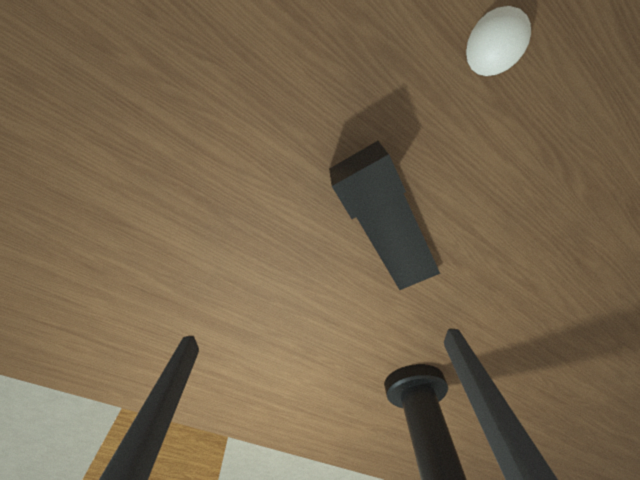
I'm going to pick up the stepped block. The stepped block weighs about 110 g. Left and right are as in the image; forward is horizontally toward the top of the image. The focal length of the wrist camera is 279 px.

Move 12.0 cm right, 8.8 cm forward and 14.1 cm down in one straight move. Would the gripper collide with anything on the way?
No

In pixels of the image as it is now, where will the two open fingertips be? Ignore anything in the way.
(422, 73) and (574, 70)
